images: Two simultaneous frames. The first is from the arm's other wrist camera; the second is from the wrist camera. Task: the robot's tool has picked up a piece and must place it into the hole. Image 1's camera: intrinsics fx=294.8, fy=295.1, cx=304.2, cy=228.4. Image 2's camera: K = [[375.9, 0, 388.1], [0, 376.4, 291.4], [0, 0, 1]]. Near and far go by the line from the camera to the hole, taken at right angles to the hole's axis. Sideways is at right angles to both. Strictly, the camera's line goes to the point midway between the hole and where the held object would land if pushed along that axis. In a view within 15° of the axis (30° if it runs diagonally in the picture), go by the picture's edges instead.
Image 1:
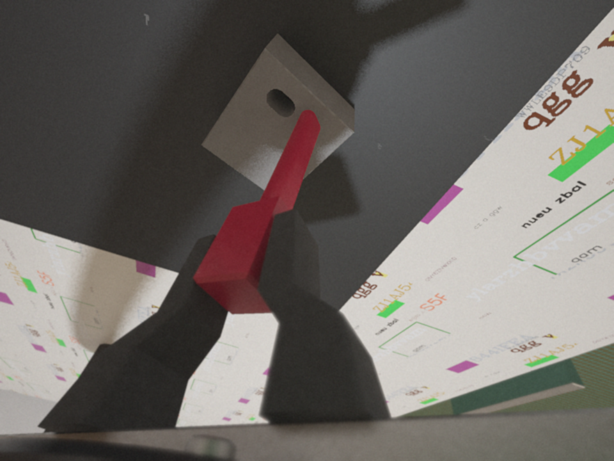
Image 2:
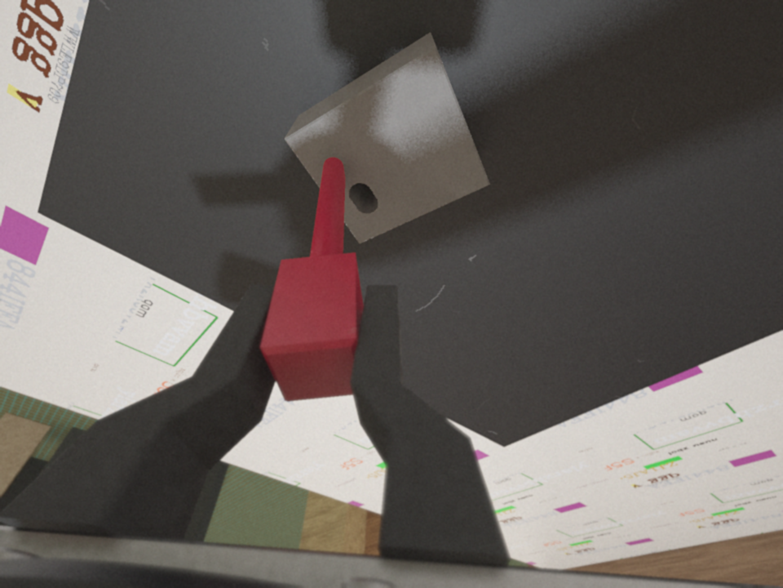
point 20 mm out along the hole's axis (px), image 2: (359, 227)
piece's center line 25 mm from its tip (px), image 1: (297, 153)
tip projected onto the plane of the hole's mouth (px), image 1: (310, 120)
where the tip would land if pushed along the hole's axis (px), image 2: (335, 171)
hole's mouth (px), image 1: (280, 103)

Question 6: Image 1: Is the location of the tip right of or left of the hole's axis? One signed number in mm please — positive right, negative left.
14.8

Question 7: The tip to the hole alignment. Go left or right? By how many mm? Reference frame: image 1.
left, 14.8 mm
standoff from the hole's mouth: 1.9 mm
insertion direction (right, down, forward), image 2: [0.02, -0.67, 0.74]

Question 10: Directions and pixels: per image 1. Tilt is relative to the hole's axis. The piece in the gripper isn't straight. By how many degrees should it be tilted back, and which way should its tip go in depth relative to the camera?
4°, tip away from the camera

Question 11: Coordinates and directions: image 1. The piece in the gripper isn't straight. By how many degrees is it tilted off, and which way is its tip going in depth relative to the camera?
4°, tip toward the camera
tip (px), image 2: (334, 173)

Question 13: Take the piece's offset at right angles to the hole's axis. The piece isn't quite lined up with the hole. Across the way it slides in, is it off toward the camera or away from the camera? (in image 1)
away

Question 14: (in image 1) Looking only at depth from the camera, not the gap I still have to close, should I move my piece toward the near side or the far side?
Toward the near side.

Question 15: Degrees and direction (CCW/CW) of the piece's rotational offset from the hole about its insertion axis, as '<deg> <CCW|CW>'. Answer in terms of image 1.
25 CW

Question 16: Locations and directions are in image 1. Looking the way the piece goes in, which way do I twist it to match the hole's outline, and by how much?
Counterclockwise, 25°
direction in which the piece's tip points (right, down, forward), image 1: [0.21, -0.72, 0.66]
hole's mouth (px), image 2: (363, 199)
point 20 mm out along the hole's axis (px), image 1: (271, 124)
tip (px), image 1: (310, 122)

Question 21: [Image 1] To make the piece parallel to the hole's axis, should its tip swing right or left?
left

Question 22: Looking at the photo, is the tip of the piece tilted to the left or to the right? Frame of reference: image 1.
To the right.
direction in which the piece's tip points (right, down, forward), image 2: [-0.07, -0.66, 0.75]
